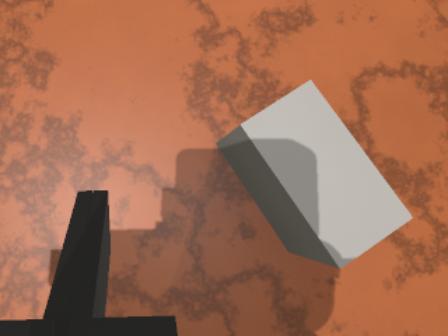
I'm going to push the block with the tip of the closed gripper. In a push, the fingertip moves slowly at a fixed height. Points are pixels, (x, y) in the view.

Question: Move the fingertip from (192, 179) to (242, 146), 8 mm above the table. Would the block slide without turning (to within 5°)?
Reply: No.
